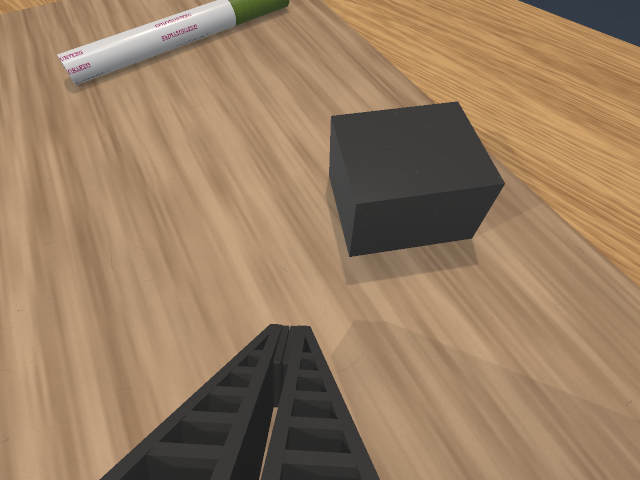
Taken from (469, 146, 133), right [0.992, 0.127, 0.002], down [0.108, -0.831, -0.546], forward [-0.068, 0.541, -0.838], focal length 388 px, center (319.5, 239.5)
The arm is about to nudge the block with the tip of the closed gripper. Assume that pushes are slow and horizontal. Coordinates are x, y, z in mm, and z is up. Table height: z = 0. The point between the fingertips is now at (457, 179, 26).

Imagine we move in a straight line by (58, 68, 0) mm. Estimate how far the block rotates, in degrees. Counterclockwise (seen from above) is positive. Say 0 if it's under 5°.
20
